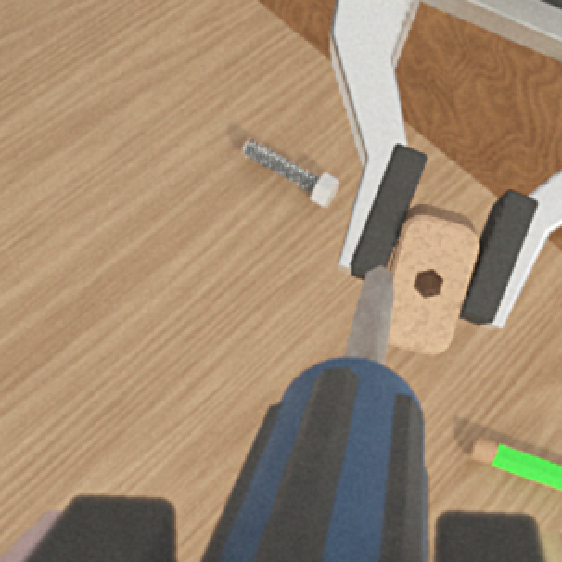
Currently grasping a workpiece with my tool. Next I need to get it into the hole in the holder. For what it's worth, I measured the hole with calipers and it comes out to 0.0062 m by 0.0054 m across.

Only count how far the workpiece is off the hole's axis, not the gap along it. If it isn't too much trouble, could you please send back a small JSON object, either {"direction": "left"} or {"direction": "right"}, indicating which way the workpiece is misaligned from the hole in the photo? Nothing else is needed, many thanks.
{"direction": "left"}
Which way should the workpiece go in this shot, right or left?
It should go right.
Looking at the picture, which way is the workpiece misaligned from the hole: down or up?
Up
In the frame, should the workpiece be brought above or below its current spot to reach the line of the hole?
Below
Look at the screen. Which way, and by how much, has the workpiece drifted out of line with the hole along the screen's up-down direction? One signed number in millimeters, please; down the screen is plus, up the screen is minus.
-3 mm
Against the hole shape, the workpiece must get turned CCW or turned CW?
CW
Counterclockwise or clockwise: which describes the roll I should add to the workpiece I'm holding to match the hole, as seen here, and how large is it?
Clockwise, 13°.
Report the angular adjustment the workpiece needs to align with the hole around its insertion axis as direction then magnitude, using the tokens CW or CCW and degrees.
CW 13
